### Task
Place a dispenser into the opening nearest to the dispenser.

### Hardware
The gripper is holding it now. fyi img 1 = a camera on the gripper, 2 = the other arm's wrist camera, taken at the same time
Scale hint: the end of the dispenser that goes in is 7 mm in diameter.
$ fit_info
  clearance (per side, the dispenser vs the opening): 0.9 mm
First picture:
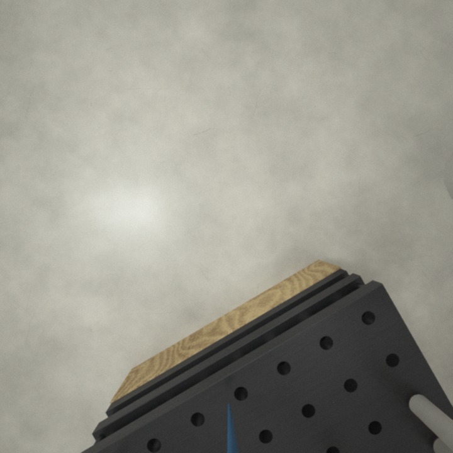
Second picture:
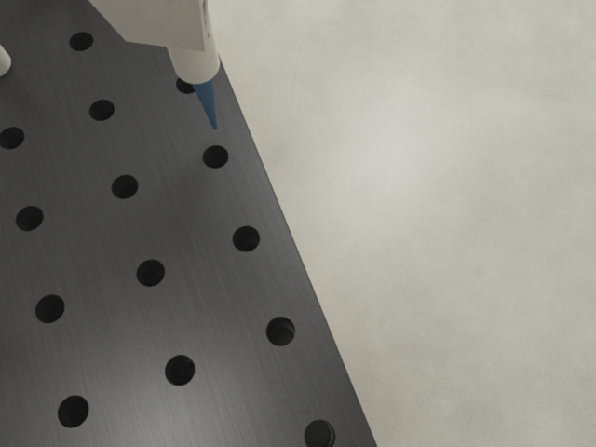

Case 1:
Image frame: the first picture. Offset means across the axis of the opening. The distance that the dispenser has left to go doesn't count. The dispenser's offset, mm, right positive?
-7.6 mm
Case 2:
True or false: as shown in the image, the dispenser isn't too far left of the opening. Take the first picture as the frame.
False
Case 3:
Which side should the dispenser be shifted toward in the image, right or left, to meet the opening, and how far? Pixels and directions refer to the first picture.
Right, 7.6 mm
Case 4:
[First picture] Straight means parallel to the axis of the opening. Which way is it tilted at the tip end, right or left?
left
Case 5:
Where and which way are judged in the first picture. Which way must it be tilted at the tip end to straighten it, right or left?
right
